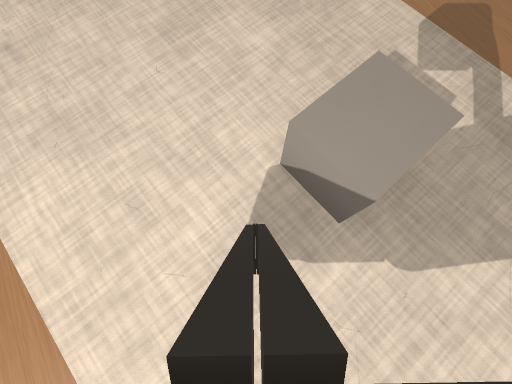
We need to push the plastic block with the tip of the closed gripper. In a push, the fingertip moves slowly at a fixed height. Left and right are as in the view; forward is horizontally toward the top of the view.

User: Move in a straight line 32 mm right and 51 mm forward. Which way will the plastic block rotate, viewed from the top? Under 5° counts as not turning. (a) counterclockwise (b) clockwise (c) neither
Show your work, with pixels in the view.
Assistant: The push goes from (255, 236) to (302, 161).
In the view, it goes mostly up.
The center of mass is at (357, 143). Projected to the push's height, it's at (346, 157).
The push's line passes left of the center of mass.
Pushing up, left of the center of mass, turns it clockwise.
Answer: b
